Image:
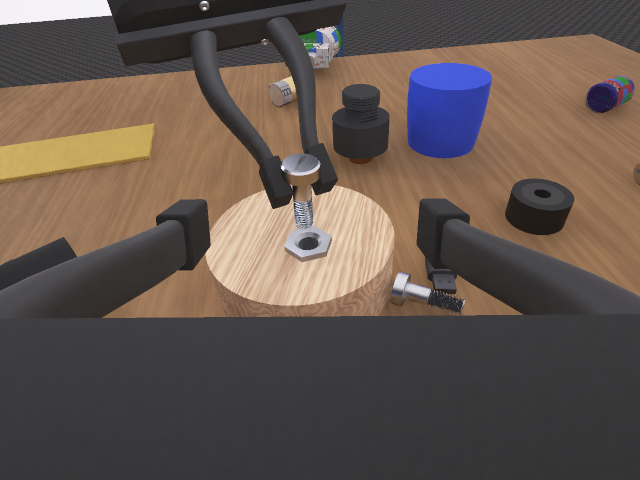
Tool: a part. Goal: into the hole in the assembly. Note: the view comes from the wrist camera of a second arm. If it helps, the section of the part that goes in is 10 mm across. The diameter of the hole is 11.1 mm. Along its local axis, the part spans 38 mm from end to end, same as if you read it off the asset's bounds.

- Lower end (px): (304, 224)
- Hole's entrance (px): (308, 240)
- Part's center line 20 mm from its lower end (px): (302, 193)
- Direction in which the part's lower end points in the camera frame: [0.02, 0.74, 0.67]
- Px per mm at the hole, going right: 1.8
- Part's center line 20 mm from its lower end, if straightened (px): (300, 193)
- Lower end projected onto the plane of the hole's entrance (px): (305, 236)

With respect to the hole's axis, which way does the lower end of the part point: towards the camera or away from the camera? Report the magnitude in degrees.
2° away

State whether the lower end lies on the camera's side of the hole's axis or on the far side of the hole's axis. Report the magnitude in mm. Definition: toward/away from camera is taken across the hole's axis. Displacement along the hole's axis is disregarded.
4 mm to the far side

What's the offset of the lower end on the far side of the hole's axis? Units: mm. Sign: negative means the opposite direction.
4
